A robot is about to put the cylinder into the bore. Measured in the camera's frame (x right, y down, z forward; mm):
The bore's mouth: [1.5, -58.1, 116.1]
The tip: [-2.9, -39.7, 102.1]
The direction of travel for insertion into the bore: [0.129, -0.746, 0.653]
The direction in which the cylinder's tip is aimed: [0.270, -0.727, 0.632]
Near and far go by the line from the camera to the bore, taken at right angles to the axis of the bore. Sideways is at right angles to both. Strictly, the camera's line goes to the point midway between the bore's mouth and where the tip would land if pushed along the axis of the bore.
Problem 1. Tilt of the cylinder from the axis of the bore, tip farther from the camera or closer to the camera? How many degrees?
2.5° closer
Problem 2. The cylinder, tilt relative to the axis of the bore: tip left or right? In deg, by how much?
7.8° right
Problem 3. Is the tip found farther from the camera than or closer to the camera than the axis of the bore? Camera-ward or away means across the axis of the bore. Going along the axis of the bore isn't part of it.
Farther
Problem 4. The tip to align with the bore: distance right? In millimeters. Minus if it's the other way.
0.8
